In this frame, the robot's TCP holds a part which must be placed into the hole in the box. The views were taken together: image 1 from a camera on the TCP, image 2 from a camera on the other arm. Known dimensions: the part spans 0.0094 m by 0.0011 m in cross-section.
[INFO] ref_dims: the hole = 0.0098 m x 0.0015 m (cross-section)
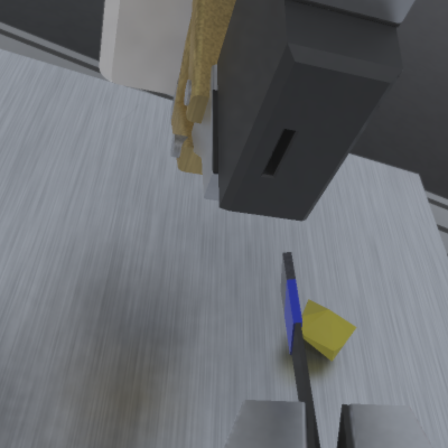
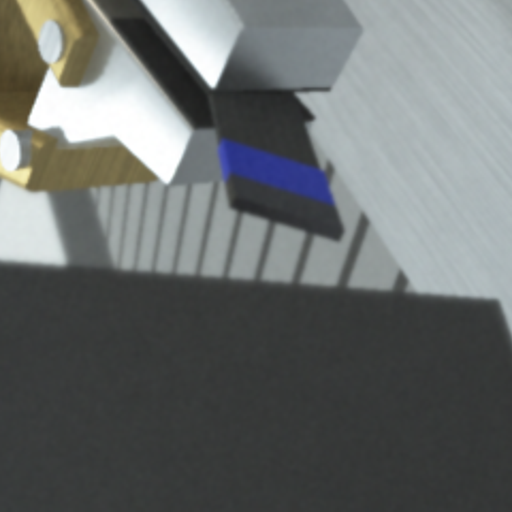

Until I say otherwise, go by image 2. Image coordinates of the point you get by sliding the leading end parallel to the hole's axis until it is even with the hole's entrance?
(302, 347)
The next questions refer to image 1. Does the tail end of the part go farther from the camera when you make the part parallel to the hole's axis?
Yes
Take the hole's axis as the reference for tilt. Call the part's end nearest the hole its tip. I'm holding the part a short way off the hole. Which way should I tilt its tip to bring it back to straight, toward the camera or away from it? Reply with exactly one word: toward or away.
toward
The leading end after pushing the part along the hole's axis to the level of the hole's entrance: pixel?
(279, 175)
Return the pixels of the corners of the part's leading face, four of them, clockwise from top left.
(282, 252), (291, 251), (288, 289), (280, 289)
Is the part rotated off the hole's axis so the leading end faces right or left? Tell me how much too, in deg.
5 deg left
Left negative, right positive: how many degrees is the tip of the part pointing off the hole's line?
-5°
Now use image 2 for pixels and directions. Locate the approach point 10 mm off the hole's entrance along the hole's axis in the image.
(236, 238)
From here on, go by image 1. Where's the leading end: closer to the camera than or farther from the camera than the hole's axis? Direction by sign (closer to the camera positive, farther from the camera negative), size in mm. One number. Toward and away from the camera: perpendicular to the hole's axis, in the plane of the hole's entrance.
-4.6
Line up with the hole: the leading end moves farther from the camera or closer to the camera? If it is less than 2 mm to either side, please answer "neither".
Closer
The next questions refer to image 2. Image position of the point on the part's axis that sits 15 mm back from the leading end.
(263, 134)
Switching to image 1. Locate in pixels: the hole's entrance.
(278, 155)
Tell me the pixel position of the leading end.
(285, 271)
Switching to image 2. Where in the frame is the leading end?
(287, 219)
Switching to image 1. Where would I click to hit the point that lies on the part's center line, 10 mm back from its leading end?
(296, 339)
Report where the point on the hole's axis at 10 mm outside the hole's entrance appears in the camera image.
(282, 217)
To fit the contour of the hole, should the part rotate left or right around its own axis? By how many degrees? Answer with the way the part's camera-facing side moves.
16 deg right
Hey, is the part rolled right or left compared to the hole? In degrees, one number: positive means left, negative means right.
+16
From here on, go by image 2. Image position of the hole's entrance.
(240, 323)
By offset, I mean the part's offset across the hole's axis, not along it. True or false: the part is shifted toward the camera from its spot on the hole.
False
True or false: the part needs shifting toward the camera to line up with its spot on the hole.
True
